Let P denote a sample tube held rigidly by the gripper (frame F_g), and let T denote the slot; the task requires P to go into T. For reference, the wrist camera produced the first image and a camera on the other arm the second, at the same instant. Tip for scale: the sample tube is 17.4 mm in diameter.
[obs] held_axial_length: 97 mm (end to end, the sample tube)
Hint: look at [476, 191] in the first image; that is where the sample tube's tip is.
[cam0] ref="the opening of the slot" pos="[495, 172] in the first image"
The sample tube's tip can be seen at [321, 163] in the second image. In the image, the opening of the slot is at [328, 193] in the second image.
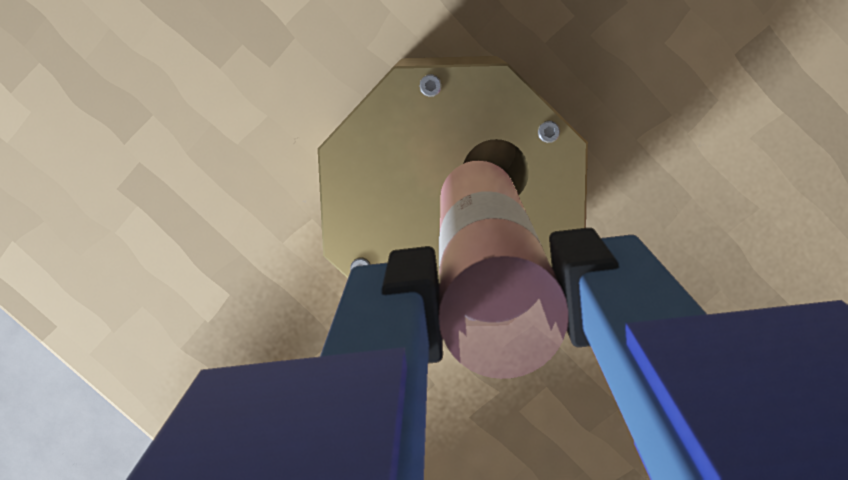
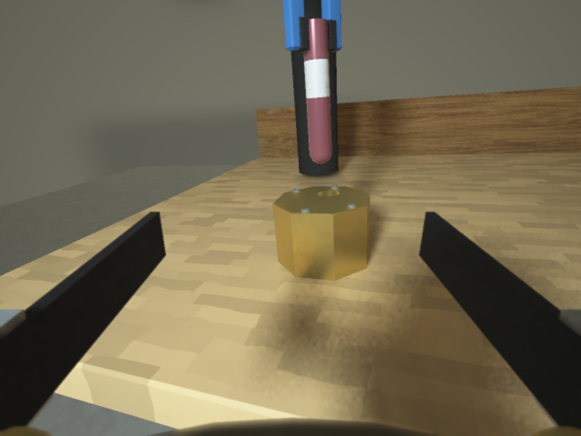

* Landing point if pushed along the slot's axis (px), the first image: [473, 173]
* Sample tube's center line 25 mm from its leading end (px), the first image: [481, 212]

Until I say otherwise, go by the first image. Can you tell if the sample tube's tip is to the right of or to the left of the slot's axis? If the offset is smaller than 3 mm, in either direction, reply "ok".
Left

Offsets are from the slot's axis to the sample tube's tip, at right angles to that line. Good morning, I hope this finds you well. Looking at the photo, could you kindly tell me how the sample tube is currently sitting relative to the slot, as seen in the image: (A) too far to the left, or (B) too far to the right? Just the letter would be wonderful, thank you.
A
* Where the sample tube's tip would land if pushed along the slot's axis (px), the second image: [322, 194]

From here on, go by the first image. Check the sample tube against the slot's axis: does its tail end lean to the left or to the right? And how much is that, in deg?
Left, 0.1°
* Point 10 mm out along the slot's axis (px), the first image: [497, 179]
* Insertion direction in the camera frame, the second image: [0.07, 0.94, 0.34]
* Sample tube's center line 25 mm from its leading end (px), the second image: [319, 130]
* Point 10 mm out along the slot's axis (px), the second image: [327, 181]
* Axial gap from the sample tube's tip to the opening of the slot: 26 mm

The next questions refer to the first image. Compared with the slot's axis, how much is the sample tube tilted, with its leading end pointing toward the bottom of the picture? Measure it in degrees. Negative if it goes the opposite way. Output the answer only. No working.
+0.6

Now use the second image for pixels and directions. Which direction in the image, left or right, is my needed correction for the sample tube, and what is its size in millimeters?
Right, 5 mm

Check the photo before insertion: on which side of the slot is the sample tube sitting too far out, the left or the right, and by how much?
The left, 5 mm

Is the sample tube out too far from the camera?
No
